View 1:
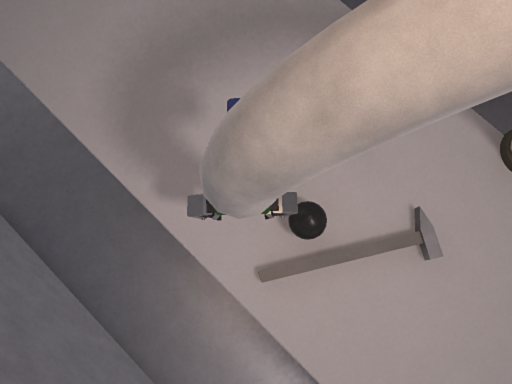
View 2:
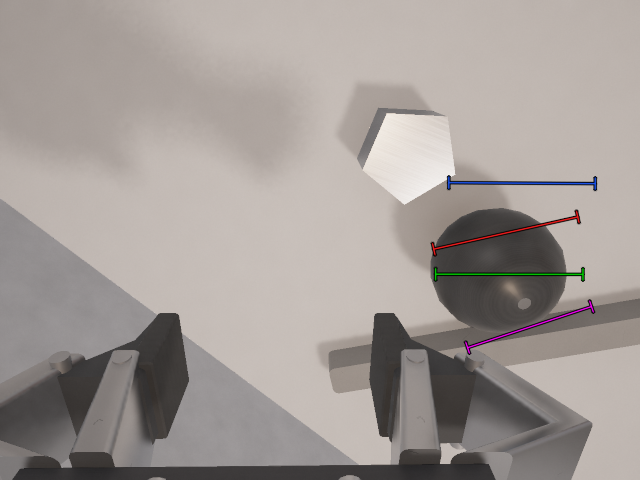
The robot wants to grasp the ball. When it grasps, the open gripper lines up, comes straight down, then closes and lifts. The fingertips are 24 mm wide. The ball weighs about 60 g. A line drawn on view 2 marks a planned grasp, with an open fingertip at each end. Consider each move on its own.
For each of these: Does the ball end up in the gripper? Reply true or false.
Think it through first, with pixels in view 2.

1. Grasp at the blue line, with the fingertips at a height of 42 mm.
Open fingertips: (448, 182) and (595, 183)
Way in: clear.
Between the pads: nothing. They close 9 mm to the side of it.
Answer: false

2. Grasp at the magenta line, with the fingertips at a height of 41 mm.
Open fingertips: (467, 347) and (591, 306)
Way in: clear.
The fingers overlap it by 11 mm from their tips.
They meet a corner or a slope.
That's too steep for friction to hold.
Answer: false
